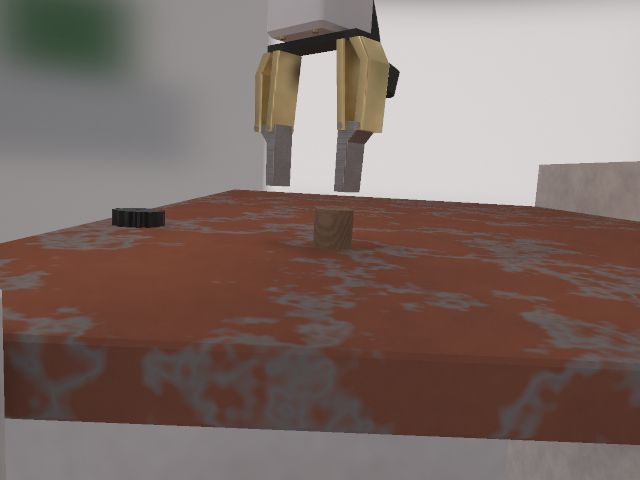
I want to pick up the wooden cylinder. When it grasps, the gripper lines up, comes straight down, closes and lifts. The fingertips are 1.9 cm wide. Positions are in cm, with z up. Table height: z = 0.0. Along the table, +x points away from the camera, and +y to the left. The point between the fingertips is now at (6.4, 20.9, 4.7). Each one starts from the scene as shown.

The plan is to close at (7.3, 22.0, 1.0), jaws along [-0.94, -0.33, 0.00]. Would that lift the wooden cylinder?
No

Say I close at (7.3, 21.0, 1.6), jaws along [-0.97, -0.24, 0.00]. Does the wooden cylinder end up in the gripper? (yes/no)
no

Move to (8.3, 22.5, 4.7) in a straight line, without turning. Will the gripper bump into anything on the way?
No

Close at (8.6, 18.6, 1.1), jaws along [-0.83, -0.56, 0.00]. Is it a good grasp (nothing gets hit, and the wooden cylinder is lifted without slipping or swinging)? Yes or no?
Yes

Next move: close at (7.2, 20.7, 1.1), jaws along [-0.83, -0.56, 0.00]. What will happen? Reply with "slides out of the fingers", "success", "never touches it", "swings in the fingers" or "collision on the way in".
slides out of the fingers

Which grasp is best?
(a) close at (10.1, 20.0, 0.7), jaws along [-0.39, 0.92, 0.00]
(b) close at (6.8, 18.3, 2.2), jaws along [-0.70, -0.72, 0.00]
(b)

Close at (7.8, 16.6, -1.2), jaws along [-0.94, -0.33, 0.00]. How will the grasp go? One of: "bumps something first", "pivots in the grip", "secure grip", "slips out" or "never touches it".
bumps something first
